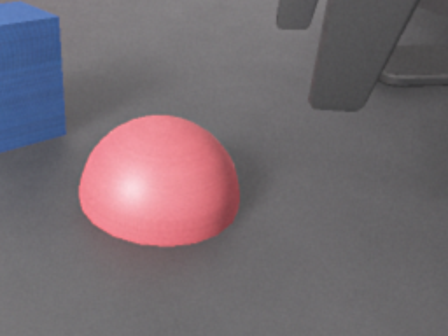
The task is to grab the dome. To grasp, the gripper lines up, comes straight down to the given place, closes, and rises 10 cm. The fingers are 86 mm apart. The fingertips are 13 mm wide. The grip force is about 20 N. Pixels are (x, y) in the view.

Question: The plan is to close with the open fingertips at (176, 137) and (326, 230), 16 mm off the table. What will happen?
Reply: A finger hits the dome on the way in.
